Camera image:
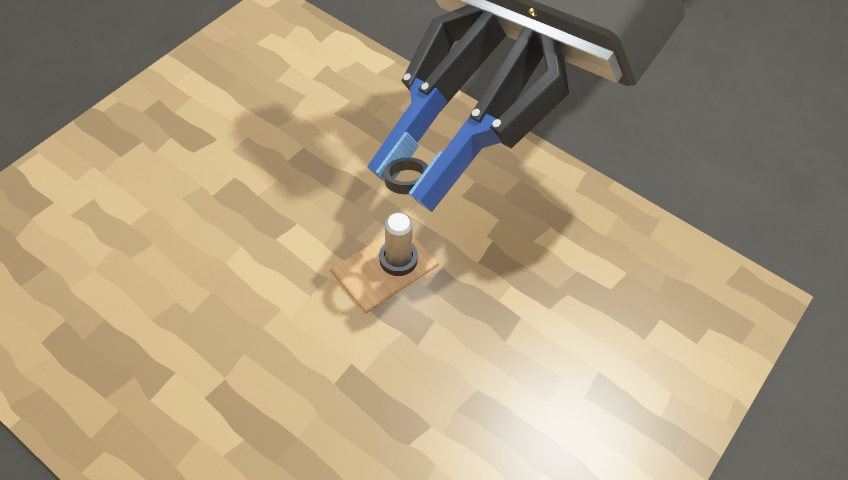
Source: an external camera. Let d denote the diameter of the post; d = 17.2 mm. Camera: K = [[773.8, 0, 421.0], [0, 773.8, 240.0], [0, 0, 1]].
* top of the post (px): (398, 221)
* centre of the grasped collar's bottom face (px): (407, 180)
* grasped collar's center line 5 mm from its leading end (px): (406, 173)
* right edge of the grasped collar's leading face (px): (429, 179)
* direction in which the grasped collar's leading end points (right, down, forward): [0.04, 0.74, 0.67]
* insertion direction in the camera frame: [-0.03, 0.55, 0.84]
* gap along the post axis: 0.048 m
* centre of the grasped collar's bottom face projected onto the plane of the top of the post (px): (406, 228)

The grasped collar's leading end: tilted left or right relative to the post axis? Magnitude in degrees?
4° right

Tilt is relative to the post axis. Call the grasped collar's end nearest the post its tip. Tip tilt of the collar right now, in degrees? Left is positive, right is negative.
-4°

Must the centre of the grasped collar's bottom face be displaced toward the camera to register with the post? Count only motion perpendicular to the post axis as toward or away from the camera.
no

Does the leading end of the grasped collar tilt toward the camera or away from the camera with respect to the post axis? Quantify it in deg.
15° toward

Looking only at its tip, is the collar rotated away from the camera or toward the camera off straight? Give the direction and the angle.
Toward the camera, 15°
